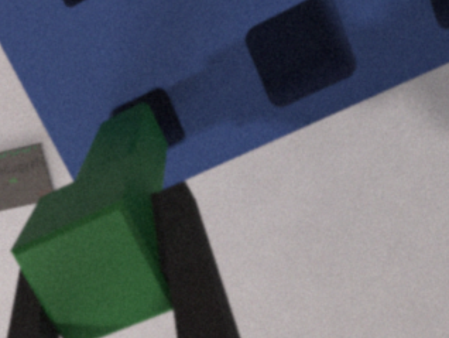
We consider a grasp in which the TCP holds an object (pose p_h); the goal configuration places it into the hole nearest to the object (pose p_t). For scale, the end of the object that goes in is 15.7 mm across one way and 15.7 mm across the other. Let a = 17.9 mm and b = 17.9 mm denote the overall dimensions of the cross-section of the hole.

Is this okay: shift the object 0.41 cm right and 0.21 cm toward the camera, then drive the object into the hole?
No. Tilt the object's tail end 3° right, pivoting on its tip. Then make that move, and guide it straight in.
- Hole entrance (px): (147, 125)
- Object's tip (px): (133, 136)
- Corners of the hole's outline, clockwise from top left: (107, 112), (162, 85), (187, 138), (133, 163)
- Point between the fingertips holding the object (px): (105, 224)
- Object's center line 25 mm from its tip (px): (127, 160)
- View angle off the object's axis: 15°

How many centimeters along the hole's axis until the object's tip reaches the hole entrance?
Hard to tell when looking along the axis: about 0.00 to 0.80 cm. A look from the side would help.
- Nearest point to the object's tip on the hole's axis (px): (147, 129)
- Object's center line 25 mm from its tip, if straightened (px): (131, 162)
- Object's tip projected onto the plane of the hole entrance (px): (134, 132)
